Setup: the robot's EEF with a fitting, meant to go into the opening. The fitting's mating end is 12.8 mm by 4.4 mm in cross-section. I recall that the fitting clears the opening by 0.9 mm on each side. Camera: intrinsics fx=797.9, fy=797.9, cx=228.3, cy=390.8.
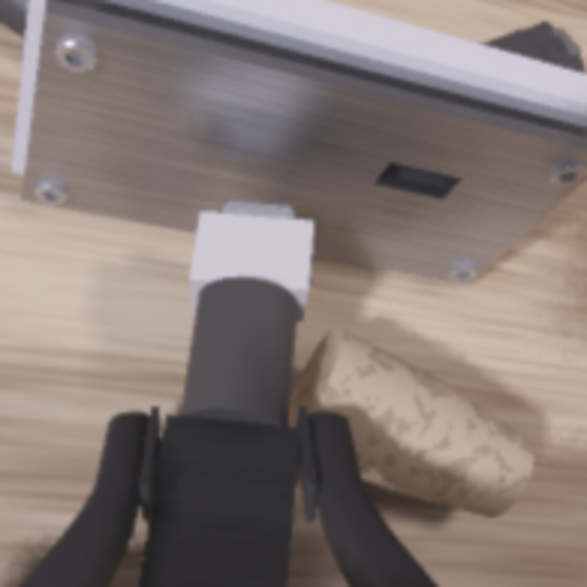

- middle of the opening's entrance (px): (417, 181)
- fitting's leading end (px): (259, 210)
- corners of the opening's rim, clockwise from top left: (390, 162), (460, 179), (443, 199), (374, 184)
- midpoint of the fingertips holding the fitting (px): (228, 423)
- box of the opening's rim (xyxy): [374, 162, 460, 199]
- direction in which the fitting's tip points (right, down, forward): [0.11, -0.90, 0.43]
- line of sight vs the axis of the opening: 52°
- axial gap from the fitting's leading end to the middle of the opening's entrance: 6.7 mm
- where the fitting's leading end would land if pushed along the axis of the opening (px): (258, 181)

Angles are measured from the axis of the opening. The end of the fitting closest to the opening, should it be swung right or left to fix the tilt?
It should be swung left.

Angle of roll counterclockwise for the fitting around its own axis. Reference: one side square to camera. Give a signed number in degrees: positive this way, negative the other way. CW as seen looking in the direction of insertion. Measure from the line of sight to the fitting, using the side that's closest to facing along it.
3

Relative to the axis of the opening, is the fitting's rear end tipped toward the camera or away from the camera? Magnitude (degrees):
toward, 2°

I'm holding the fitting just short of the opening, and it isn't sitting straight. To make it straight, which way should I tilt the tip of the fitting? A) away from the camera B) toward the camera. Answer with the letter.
B

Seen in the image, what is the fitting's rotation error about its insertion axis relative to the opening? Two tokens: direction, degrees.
anticlockwise 18

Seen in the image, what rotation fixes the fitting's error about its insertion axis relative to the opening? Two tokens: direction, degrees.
clockwise 18
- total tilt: 6°
